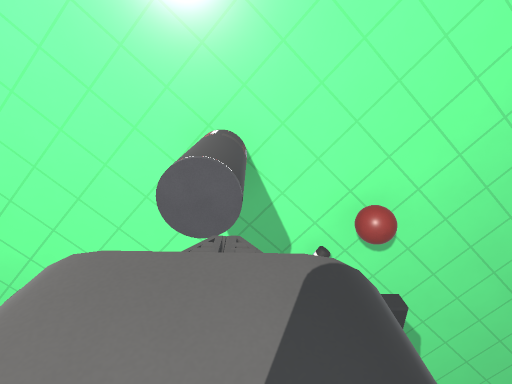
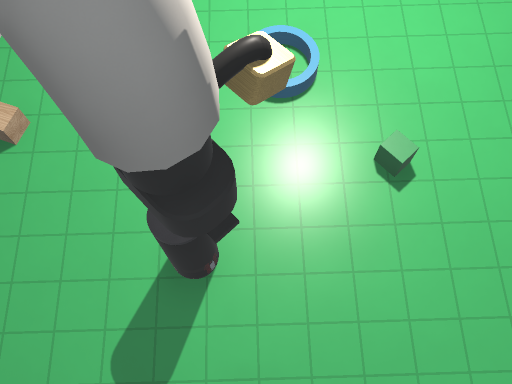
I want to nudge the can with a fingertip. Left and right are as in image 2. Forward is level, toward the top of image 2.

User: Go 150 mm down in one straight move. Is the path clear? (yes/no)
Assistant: no
